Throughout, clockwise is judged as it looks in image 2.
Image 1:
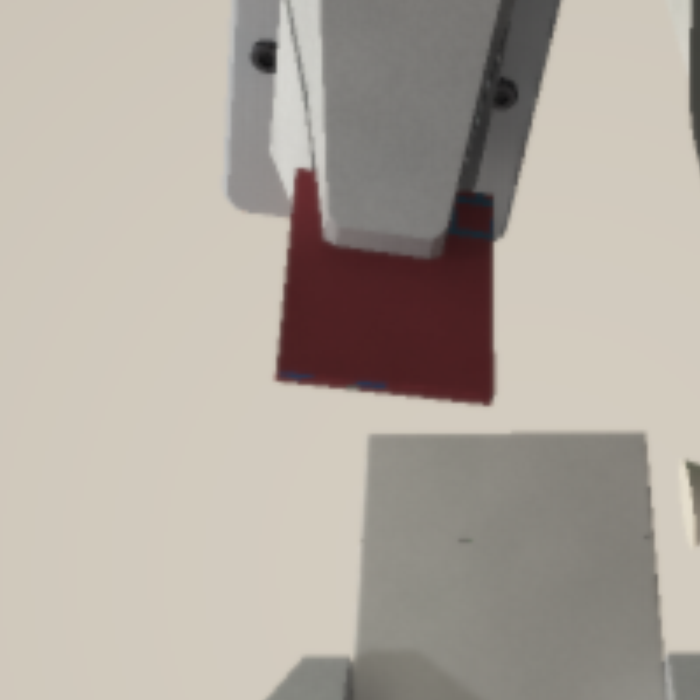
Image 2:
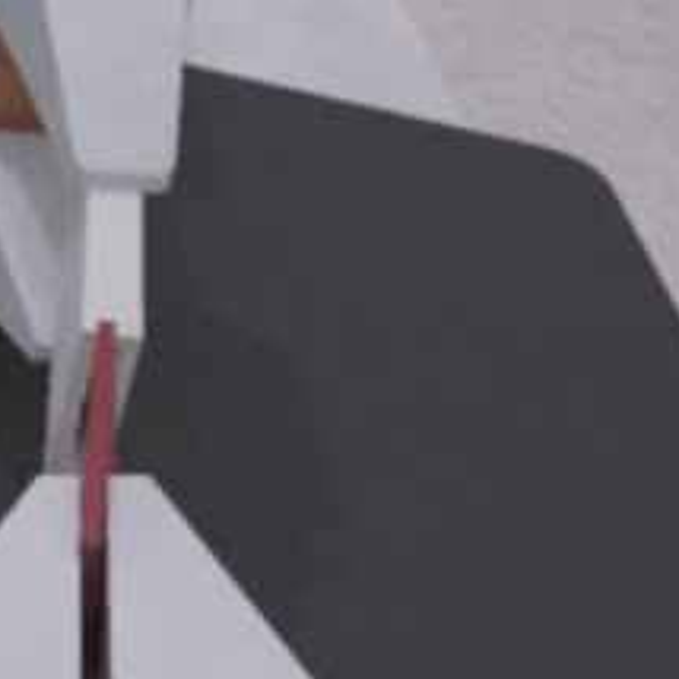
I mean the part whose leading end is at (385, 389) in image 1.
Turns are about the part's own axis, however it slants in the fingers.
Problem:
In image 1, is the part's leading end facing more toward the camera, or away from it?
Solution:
Toward
